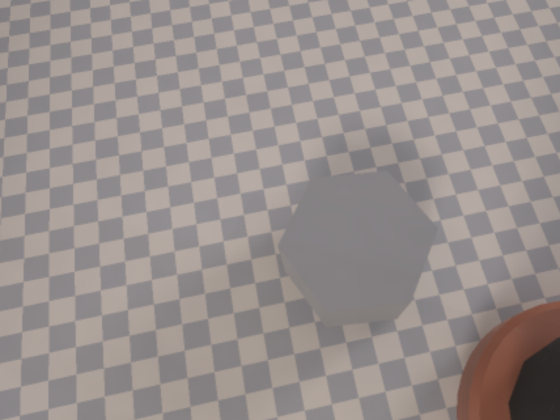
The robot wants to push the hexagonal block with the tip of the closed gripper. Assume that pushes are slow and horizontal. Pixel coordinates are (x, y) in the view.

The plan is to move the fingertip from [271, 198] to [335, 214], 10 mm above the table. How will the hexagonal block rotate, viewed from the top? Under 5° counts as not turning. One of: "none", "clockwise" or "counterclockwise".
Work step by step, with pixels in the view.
In the view, it goes mostly right.
The center of mass is at [355, 251]. Projected to the push's height, it's at [354, 257].
The push's line passes above the center of mass.
Pushing right, above the center of mass, turns it clockwise.
Answer: clockwise
